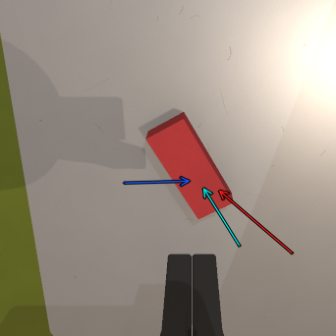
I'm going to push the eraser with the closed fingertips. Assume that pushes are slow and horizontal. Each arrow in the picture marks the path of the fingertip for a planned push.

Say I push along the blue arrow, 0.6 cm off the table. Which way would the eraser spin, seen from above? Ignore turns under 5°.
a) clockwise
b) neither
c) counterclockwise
c

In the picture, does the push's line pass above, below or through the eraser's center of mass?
Below it

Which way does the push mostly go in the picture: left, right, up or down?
right

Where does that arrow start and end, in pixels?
From (124, 183) to (188, 181)
